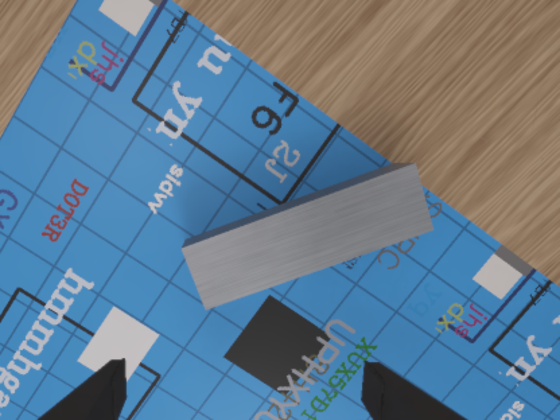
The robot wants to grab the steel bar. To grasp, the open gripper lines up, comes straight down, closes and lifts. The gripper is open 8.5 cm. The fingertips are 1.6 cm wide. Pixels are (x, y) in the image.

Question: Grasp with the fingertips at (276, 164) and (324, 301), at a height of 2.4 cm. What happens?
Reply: It's held firmly, and lifts cleanly.
